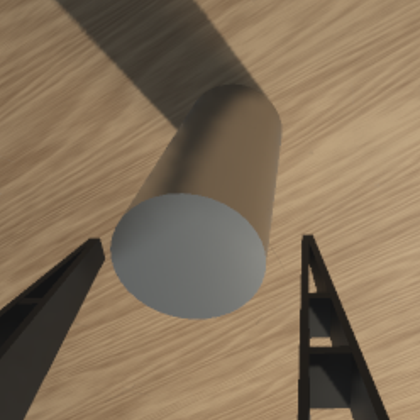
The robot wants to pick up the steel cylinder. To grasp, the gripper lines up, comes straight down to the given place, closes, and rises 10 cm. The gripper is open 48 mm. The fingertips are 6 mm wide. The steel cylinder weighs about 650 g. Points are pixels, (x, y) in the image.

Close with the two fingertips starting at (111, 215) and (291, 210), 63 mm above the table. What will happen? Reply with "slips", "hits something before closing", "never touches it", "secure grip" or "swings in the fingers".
secure grip
